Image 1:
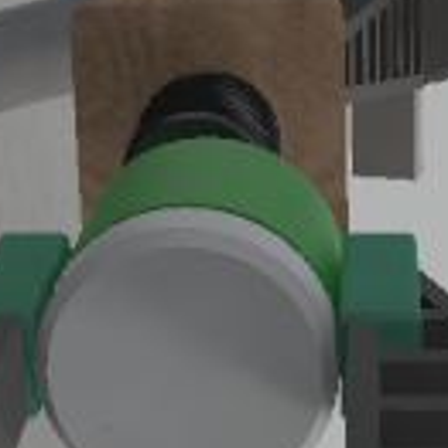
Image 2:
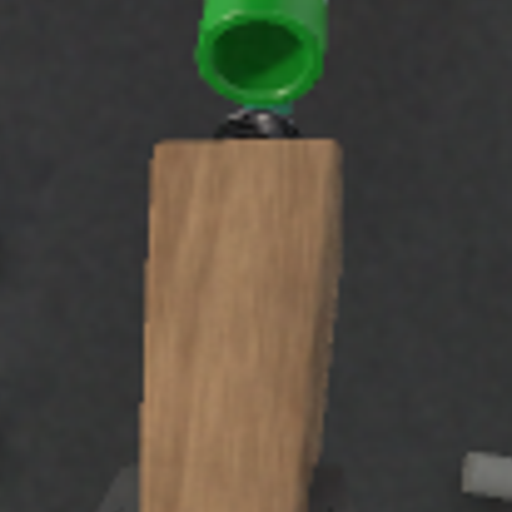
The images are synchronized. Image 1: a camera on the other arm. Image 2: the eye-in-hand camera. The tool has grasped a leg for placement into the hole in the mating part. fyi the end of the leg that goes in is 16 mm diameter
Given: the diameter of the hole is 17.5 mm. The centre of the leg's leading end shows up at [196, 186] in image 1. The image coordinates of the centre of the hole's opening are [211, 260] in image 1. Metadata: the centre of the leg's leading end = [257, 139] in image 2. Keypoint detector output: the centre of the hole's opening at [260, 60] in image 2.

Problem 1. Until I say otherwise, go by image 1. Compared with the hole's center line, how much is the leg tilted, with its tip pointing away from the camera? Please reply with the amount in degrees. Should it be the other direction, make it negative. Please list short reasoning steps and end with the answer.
Tip at [196, 186]
50 mm back along its center line: [233, 53]
If it were straight, that would be at [233, 58]
The difference has a component of 4.2 px toward the camera
At about 7.44 px/mm, that's 4.2 / 7.44 = 0.6 mm
Its rear end leans asin(0.6 / 50) = 1° that way, so its tip points away from the camera
Answer: 1

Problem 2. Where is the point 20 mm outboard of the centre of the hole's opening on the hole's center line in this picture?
[229, 187]

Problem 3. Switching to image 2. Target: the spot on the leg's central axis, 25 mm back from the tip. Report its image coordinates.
[248, 242]

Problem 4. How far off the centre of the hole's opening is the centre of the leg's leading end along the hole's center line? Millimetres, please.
18.8 mm

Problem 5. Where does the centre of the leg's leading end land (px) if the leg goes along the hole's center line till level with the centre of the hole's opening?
[264, 73]

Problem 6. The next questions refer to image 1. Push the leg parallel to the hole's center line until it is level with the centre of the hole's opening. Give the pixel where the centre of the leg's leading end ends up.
[175, 254]

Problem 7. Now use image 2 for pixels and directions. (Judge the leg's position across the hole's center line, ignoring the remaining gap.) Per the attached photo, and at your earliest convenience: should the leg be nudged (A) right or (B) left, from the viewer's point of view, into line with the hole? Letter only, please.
B

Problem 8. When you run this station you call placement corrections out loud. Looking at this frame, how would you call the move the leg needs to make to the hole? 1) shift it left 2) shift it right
1
